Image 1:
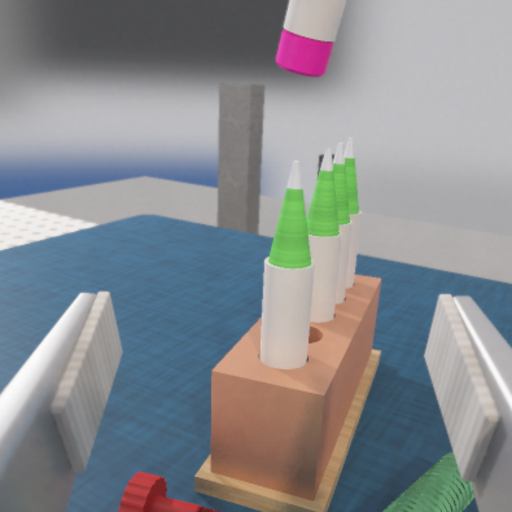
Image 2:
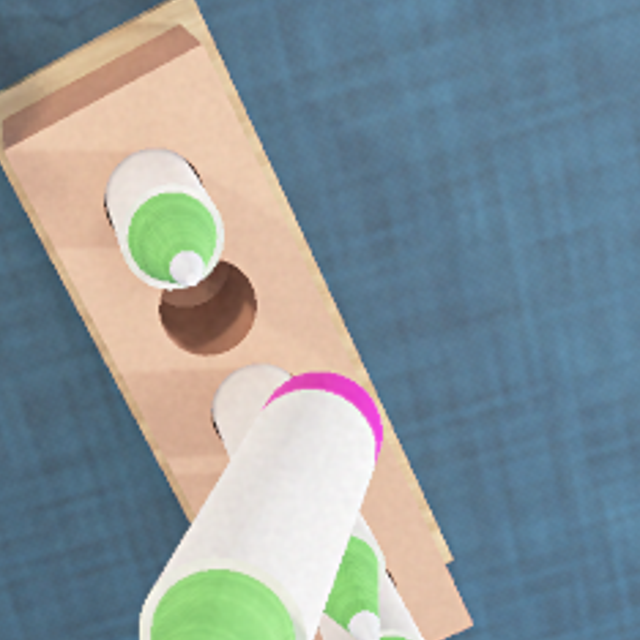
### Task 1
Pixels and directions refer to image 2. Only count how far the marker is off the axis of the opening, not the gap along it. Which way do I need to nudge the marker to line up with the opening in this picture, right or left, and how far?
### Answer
Left, 5.0 mm
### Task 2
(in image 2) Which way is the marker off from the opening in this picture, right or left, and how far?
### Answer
Right, 5.0 mm
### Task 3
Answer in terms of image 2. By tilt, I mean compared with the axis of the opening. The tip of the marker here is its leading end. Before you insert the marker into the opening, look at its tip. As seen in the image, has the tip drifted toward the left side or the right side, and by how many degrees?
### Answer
The right side, 16.6 degrees
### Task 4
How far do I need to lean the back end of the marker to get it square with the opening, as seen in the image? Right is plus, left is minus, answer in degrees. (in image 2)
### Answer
16.6°
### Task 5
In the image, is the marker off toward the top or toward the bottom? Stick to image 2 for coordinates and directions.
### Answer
Top
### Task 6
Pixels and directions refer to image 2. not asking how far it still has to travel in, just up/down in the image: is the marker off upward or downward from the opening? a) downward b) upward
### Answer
b
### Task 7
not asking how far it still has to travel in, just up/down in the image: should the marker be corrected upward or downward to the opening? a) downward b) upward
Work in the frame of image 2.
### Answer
a
